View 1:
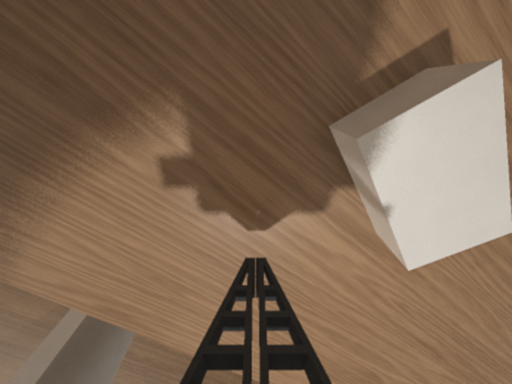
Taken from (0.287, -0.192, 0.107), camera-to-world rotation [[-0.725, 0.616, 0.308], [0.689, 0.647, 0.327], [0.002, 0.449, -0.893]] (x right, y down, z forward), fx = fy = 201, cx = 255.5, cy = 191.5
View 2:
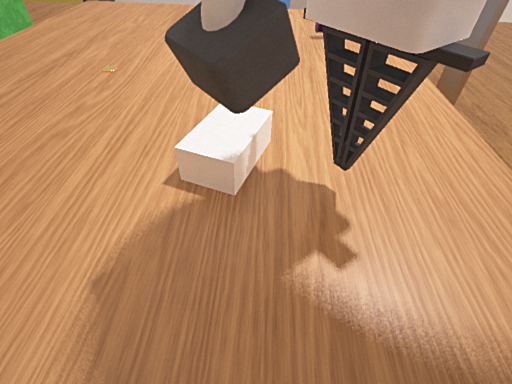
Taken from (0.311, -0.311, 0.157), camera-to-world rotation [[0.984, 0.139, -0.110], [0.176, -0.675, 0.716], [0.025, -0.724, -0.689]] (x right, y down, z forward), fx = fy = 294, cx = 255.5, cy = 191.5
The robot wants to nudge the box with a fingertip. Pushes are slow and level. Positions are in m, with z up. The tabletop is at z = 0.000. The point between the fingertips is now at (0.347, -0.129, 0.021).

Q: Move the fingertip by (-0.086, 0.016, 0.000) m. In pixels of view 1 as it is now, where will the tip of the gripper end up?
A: (411, 186)

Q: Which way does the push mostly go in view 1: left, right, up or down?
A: right

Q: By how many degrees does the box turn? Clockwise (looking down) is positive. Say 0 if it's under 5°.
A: 0
